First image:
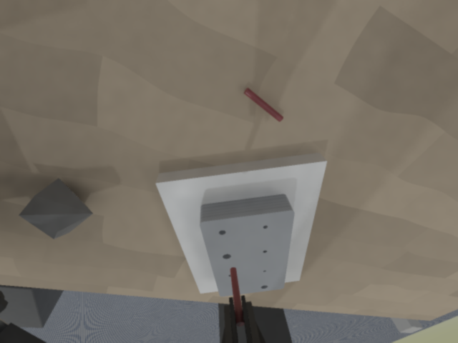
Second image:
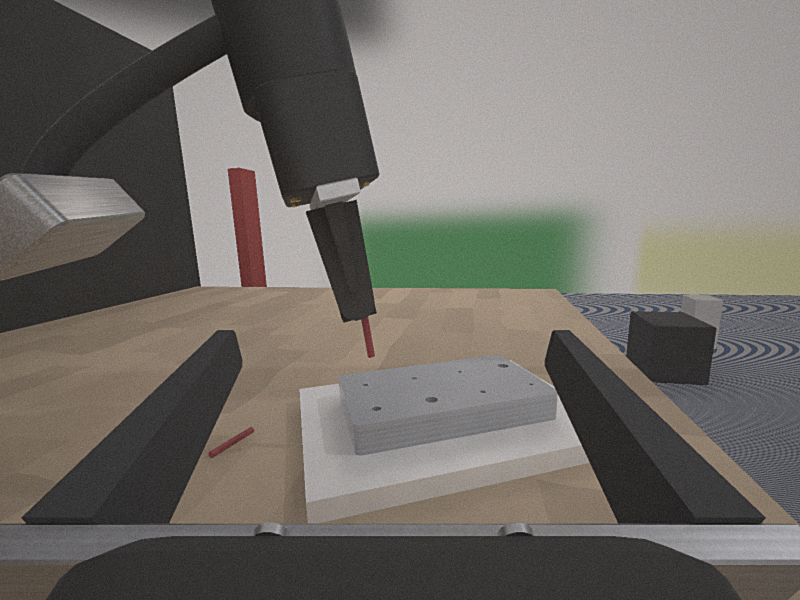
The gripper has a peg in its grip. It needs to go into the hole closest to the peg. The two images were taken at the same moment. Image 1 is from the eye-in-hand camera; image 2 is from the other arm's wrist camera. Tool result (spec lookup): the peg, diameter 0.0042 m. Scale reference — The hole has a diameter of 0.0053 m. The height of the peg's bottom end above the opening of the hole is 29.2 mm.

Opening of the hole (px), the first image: (222, 232)
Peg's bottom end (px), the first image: (233, 269)
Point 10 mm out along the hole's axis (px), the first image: (223, 244)
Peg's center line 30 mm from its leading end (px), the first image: (240, 323)
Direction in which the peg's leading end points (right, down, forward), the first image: [-0.09, -0.47, 0.88]
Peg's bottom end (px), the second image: (371, 356)
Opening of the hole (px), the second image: (376, 408)
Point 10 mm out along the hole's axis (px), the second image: (375, 391)
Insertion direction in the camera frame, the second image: [0.03, 0.98, 0.21]
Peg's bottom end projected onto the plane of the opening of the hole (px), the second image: (373, 404)
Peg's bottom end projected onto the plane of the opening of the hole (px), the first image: (229, 231)

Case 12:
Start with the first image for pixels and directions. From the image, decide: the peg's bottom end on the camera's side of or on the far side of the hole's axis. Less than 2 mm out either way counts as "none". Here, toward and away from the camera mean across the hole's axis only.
none

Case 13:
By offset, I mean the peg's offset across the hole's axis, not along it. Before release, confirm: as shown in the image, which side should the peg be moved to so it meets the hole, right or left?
Left

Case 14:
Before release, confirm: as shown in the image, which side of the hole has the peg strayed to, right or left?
Right

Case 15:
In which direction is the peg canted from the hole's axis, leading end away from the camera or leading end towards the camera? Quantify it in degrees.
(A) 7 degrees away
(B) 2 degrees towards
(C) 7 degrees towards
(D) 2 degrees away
A

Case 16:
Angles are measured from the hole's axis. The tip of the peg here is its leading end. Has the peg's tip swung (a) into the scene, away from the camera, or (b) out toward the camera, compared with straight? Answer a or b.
a

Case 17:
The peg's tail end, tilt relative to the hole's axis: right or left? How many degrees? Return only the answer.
Right, 1 degree
